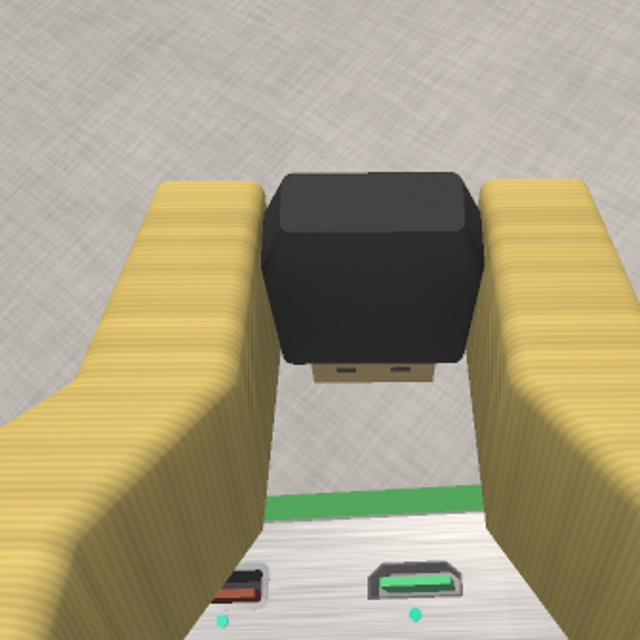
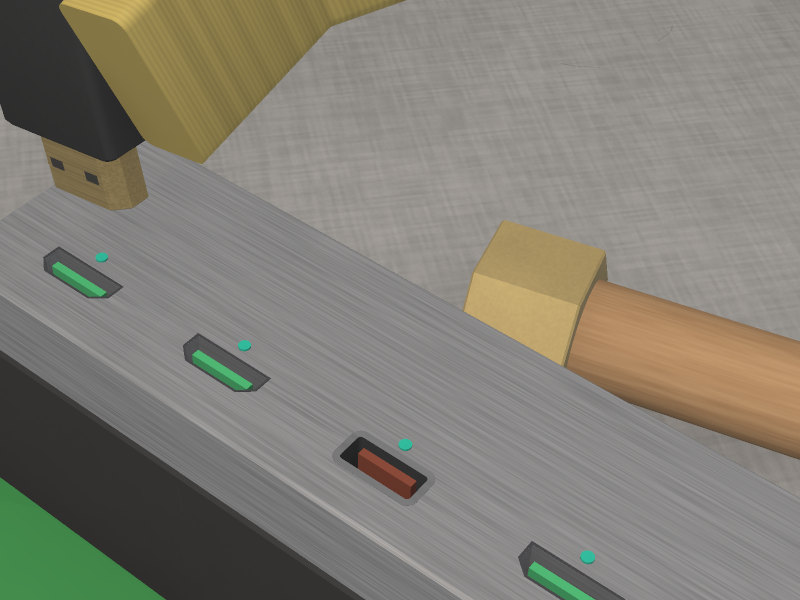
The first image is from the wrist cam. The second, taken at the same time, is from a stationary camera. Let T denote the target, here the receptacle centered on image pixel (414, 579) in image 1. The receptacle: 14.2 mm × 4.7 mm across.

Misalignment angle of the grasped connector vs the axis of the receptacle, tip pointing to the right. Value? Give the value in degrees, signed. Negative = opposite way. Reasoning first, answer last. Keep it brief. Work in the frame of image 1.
Tip at x=373, y=365
30 mm back along its center line: x=372, y=233
If it were straight, that would be at x=315, y=236
The difference has a component of 56.1 px to the right
At about 11.18 px/mm, that's 56.1 / 11.18 = 5.0 mm
Its rear end leans asin(5.0 / 30) = 10° that way, so its tip points to the left
Answer: -10
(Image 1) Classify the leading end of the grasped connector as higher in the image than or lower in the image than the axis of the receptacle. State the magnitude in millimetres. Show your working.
Tip at x=373, y=365, receptacle at x=414, y=579
Gap along the axis ≈ 45.4 mm
Pushed straight in, it lands at x=419, y=468
Its miss has a component of 110.7 px toward the top of the picture
Scale that way ≈ 6.24 px/mm
Offset = 110.7 / 6.24 = 17.7 mm
Answer: Higher, 17.7 mm
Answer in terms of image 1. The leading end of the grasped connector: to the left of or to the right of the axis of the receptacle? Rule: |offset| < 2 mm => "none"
none
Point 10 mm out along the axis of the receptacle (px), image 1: x=405, y=569
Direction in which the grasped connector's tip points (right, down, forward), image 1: [0.00, 0.45, 0.89]
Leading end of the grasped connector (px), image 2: x=96, y=191
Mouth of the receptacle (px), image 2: x=221, y=365
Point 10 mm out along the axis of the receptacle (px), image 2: x=218, y=319
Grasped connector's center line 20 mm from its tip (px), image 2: x=56, y=46
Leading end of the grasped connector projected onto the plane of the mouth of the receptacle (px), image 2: x=131, y=430
